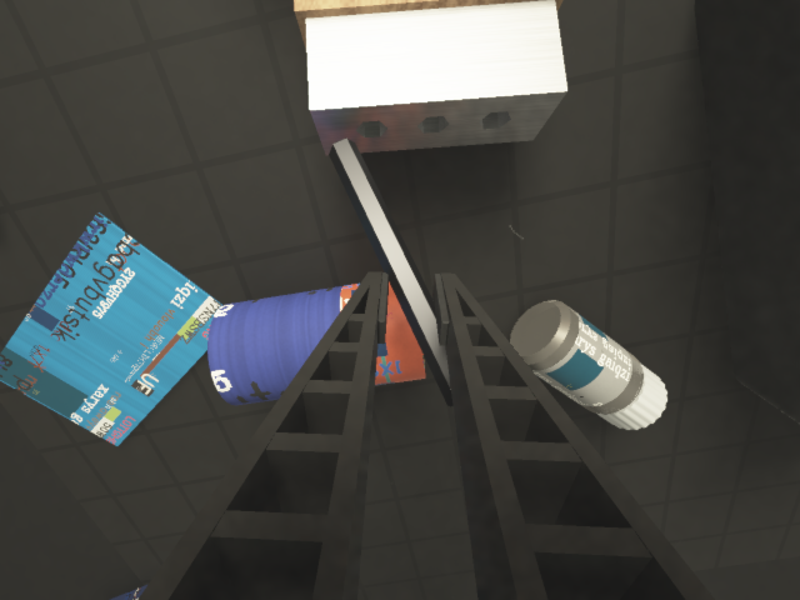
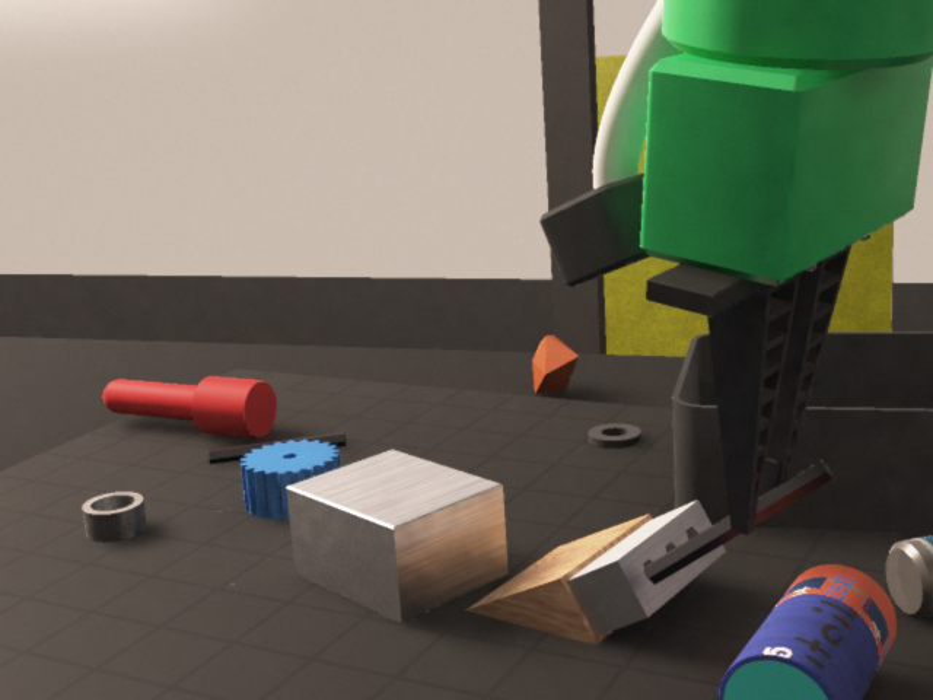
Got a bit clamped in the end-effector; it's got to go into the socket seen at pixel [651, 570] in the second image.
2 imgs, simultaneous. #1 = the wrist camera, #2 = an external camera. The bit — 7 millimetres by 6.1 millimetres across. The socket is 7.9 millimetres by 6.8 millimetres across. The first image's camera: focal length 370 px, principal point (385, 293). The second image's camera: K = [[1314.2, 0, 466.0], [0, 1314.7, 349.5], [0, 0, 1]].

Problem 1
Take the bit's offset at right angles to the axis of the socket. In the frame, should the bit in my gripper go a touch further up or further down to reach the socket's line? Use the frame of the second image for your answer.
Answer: up
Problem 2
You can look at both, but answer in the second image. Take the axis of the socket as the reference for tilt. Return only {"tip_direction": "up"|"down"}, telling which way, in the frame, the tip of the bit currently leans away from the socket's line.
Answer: {"tip_direction": "down"}
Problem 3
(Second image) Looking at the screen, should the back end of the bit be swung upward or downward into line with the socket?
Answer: downward
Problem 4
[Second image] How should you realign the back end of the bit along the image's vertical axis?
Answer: Tilt it down
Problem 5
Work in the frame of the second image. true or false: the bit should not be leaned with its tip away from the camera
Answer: false
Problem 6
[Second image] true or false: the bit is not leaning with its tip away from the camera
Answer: true
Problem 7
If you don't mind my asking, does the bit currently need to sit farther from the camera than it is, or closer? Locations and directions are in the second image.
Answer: farther
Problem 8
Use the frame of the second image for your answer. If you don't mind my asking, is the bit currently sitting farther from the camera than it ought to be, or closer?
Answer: closer
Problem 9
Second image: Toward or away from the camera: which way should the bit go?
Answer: Away from the camera
